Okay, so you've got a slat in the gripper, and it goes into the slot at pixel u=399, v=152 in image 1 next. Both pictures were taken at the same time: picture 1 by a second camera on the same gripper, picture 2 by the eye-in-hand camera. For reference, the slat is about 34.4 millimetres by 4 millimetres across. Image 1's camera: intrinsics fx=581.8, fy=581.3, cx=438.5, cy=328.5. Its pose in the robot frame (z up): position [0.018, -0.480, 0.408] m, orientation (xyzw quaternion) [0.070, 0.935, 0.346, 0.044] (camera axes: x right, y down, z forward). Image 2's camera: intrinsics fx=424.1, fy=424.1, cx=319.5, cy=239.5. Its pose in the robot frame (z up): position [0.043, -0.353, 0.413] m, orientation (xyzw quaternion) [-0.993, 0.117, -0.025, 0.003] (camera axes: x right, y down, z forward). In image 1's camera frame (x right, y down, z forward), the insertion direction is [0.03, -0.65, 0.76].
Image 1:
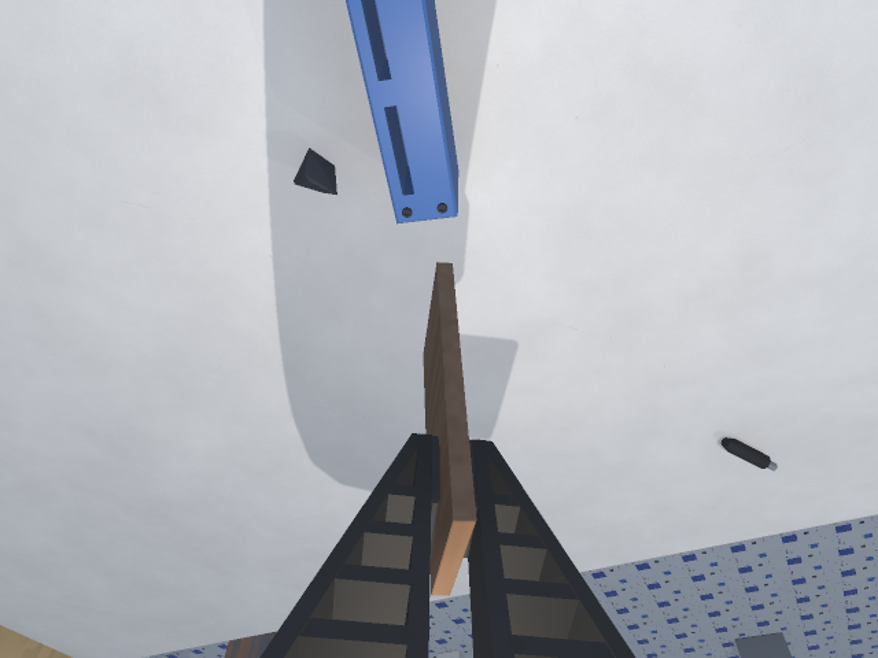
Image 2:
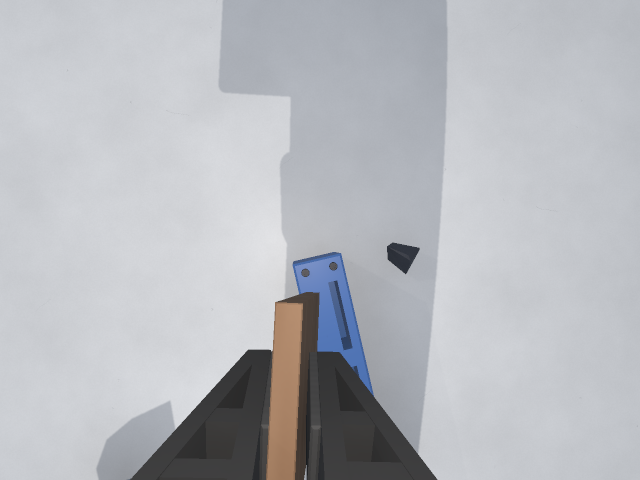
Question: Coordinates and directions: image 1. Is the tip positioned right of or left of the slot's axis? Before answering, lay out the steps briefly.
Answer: Tip at (436, 311), slot at (399, 152)
Gap along the axis ≈ 87.7 mm
Pushed straight in, it lands at (445, 167)
Its miss has a component of 46.7 px right
Scale that way ≈ 2.64 px/mm
Offset = 46.7 / 2.64 = 17.7 mm
Answer: Right
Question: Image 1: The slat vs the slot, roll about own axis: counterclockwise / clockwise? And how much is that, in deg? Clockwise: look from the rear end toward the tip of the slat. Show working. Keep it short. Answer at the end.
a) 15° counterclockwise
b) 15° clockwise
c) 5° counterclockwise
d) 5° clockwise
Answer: Across its tip, its midline runs from (429, 311) to (444, 312)
Matched to the slot, that would run from (429, 312) to (444, 310)
So it's rolled about 15° clockwise
Answer: b
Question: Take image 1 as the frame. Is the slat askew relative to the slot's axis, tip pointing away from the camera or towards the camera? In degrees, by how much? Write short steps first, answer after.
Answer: Tip at (436, 311)
50 mm back along its center line: (446, 479)
If it were straight, that would be at (427, 466)
The difference has a component of 12.2 px away from the camera
At about 2.92 px/mm, that's 12.2 / 2.92 = 4.2 mm
Its rear end leans asin(4.2 / 50) = 5° that way, so its tip points towards the camera
Answer: 5° towards
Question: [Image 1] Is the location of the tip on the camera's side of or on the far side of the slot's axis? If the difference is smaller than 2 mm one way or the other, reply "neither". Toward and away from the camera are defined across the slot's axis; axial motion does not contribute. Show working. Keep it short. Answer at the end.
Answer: Tip at (436, 311), slot at (399, 152)
Gap along the axis ≈ 87.7 mm
Pushed straight in, it lands at (445, 167)
Its miss has a component of 7.7 px away from the camera
Scale that way ≈ 2.48 px/mm
Offset = 7.7 / 2.48 = 3.1 mm
Answer: Far side
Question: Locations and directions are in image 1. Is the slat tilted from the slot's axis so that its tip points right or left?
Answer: Left
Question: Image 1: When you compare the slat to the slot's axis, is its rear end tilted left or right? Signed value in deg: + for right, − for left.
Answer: 5
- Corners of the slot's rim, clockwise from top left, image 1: (383, 107), (396, 105), (414, 194), (402, 195)
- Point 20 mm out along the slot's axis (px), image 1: (395, 177)
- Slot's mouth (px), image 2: (340, 315)
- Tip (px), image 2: (310, 350)
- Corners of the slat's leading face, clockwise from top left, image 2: (306, 291), (319, 292), (314, 410), (301, 410)
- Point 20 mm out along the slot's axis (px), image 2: (344, 322)
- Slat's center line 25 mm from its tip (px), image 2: (304, 367)
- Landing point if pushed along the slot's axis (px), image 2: (305, 307)
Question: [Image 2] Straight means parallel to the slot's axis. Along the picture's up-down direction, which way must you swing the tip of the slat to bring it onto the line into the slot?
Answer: Upward
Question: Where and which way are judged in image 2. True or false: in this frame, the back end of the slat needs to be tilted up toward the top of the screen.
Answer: False
